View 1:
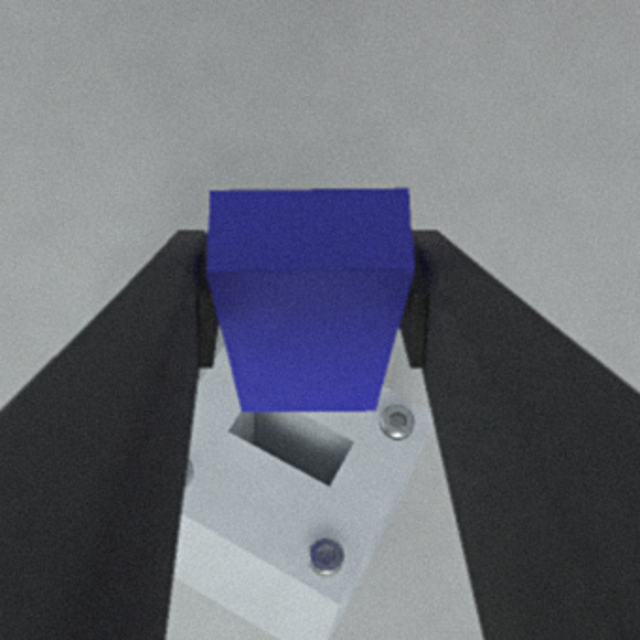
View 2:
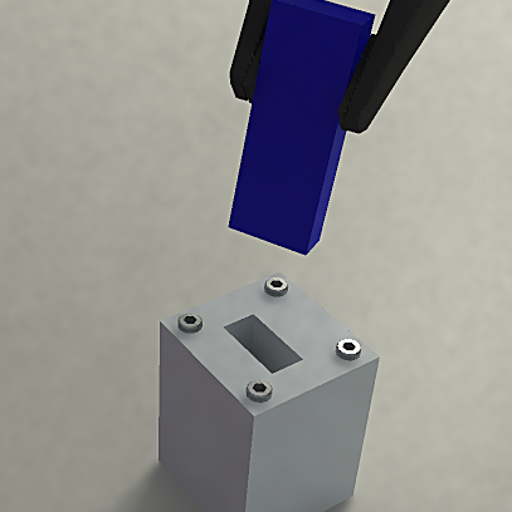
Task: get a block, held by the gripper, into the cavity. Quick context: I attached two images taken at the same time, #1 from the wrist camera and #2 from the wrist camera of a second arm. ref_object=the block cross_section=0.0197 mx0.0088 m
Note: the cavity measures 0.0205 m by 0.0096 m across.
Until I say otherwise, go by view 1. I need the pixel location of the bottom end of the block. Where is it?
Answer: (308, 383)
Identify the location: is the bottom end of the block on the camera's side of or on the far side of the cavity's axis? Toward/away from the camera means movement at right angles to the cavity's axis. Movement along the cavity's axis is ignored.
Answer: Camera's side
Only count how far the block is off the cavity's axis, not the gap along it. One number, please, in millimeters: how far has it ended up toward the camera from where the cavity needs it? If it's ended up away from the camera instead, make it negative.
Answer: +4 mm
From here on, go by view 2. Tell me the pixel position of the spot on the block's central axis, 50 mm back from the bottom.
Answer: (319, 25)
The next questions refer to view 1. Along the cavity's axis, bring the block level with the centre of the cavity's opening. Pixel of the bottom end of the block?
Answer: (298, 457)
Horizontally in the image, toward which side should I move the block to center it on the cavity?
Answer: The left.
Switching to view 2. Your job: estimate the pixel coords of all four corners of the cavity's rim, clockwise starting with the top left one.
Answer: (223, 327), (253, 314), (303, 359), (272, 373)
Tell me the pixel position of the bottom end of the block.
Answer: (273, 234)
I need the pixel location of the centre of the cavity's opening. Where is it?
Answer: (262, 343)
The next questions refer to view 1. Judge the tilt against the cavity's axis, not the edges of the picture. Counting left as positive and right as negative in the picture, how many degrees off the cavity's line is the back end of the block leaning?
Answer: 2.0°
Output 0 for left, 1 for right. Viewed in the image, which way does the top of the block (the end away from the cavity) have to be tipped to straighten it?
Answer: 1
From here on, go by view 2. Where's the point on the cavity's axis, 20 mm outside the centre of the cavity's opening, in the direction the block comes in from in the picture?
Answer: (268, 280)
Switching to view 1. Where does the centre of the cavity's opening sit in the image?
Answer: (291, 436)
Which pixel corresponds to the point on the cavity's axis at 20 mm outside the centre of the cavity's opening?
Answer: (296, 389)
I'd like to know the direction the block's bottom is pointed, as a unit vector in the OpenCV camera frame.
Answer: [0.03, 0.38, 0.92]
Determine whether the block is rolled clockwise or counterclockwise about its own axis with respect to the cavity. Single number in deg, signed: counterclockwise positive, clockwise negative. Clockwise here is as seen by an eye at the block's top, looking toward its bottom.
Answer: 29.3
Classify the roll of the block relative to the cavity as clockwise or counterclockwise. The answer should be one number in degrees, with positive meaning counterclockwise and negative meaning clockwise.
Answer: 29.3
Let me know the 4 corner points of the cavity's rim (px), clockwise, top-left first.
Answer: (254, 388), (354, 441), (329, 487), (227, 431)
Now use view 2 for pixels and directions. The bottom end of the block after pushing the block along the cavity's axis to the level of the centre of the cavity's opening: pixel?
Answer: (264, 332)
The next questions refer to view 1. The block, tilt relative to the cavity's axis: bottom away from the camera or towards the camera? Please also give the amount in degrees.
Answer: Away, 9.4 degrees
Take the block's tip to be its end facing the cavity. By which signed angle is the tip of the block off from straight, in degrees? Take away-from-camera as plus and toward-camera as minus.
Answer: +9.4°
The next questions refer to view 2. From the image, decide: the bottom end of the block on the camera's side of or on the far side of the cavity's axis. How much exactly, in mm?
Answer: Far side, 4 mm
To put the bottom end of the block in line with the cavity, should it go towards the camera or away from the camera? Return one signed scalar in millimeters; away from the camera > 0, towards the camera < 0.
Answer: -4
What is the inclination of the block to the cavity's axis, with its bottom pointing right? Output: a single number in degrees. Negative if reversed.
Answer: -6.1
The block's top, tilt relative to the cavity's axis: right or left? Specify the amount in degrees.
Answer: Right, 6.1 degrees
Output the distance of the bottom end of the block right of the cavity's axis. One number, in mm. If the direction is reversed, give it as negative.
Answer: 0
